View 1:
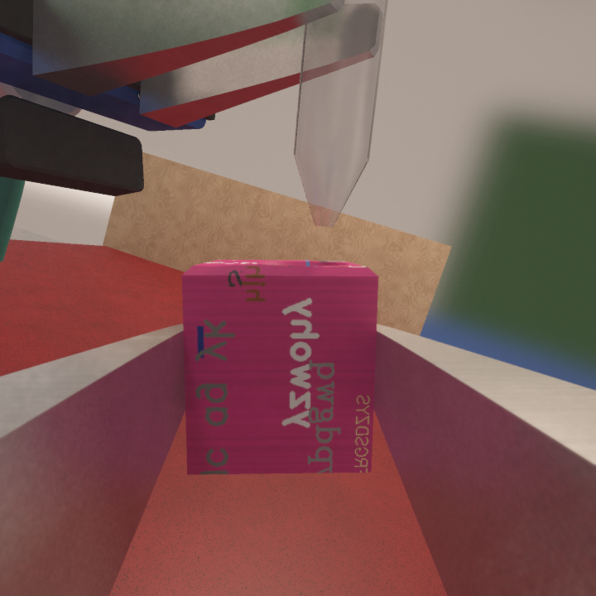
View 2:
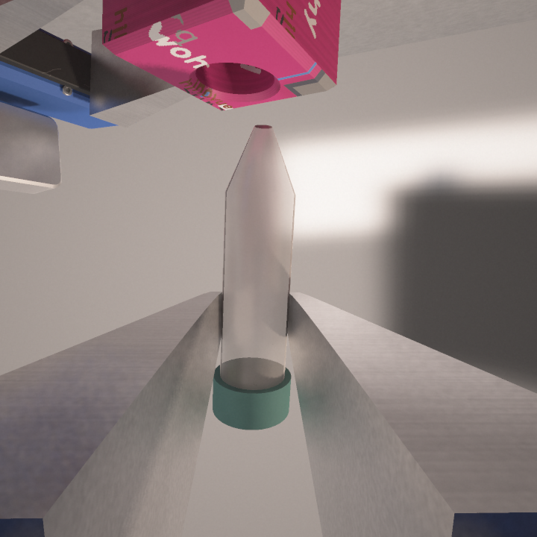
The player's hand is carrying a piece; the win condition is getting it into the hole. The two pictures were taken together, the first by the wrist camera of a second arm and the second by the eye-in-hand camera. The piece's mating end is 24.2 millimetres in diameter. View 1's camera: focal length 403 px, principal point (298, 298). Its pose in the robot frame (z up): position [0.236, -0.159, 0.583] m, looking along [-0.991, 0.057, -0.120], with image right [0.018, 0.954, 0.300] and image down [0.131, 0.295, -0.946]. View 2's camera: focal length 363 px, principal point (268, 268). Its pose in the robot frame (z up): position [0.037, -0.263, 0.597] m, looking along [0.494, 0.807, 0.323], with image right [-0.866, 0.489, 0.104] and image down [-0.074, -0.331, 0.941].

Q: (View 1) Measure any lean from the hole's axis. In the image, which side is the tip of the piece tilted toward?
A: Left
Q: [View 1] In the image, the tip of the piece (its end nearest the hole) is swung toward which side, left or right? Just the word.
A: left
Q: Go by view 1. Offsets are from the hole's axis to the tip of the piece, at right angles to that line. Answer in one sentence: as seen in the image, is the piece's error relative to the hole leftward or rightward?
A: Its error is rightward.
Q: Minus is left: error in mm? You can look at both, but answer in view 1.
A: 6.6 mm
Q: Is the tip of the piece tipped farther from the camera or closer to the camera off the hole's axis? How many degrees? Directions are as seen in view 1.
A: 3 degrees farther
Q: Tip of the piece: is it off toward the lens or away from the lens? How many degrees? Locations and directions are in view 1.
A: Away from the lens, 3°
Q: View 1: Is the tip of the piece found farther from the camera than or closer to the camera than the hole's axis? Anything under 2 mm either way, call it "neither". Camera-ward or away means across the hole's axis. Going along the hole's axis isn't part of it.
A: Farther
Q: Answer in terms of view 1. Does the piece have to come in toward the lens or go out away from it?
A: in
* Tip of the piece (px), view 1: (323, 226)
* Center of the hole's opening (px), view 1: (302, 263)
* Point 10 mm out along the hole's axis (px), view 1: (302, 231)
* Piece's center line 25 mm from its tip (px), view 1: (332, 146)
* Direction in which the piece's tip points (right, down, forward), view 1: [-0.09, 0.98, 0.18]
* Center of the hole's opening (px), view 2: (235, 84)
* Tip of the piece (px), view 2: (263, 126)
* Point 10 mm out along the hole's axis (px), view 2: (234, 116)
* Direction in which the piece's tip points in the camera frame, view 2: [0.05, -0.98, -0.17]
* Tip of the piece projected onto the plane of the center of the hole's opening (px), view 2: (264, 89)
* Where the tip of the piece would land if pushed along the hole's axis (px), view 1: (323, 262)
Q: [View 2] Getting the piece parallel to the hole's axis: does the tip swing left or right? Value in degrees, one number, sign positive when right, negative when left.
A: 0
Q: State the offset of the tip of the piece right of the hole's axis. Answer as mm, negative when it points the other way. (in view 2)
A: 9.7
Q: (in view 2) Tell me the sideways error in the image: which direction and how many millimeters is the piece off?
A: Right, 9.7 mm
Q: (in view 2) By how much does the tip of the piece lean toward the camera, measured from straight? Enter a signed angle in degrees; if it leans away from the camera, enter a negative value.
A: 6°
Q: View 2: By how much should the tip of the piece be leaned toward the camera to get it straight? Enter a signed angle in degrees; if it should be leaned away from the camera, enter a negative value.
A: -6°
